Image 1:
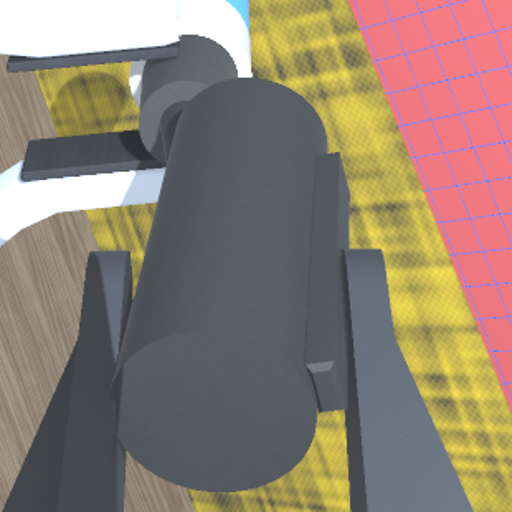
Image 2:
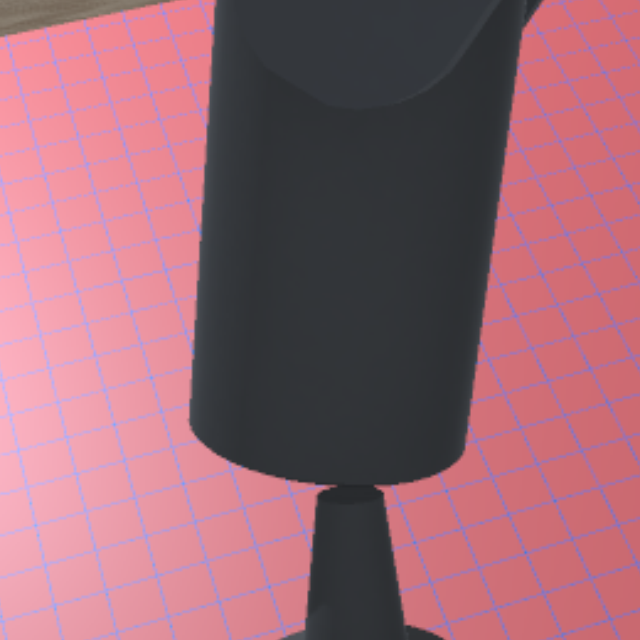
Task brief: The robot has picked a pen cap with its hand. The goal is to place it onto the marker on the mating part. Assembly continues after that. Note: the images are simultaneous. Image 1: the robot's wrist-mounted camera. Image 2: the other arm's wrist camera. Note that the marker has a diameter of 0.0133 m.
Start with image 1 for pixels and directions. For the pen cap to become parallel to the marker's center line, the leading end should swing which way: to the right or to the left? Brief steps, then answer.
Leading end at (251, 143)
30 mm back along its center line: (225, 318)
If it were straight, that would be at (256, 276)
The difference has a component of 29.0 px to the left
At about 10.74 px/mm, that's 29.0 / 10.74 = 2.7 mm
Its tail end leans asin(2.7 / 30) = 5° that way, so its leading end points to the right
Final answer: left
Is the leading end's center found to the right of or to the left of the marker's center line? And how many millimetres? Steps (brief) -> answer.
Leading end at (251, 143), marker at (183, 160)
Gap along the axis ≈ 1.7 mm
Pushed straight on, it lands at (250, 137)
Its miss has a component of 66.8 px to the right
Scale that way ≈ 8.53 px/mm
Offset = 66.8 / 8.53 = 7.8 mm
Final answer: right, 7.8 mm
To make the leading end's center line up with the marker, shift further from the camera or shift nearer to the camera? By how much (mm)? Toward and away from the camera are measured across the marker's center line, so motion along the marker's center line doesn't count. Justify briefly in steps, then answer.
Image 1: leading end at (251, 143), marker at (183, 160)
Image 2: leading end at (328, 433), marker at (350, 494)
Let g be the gap along the axis, d the offset away from image 1's camera, and s the offset to the right in image 1
s ≈ 7.8 mm
In image 1 it looks -2.6 mm out along the axis: 0.42 g + 0.91 d - 0.06 s = -2.6
In image 2 it looks 4.0 mm out along the axis: 0.96 g - 0.07 d + 0.28 s = 4.0
Solving: g = 1.7 mm, d = -3.1 mm
Final answer: further, 3.1 mm
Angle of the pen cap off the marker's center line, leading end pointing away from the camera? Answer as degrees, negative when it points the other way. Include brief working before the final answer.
If it were straight, the pen cap would be seen about 24° from end-on
It's seen about 33° from end-on
Its tail end leans 33 - 24 = 9° further from the camera, so its leading end points nearer to the camera
Final answer: -9
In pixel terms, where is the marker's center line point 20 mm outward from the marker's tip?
(176, 244)
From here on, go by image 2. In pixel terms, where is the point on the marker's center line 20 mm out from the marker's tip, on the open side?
(336, 154)
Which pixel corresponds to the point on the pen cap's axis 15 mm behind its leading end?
(351, 205)
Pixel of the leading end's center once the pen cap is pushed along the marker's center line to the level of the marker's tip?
(330, 458)
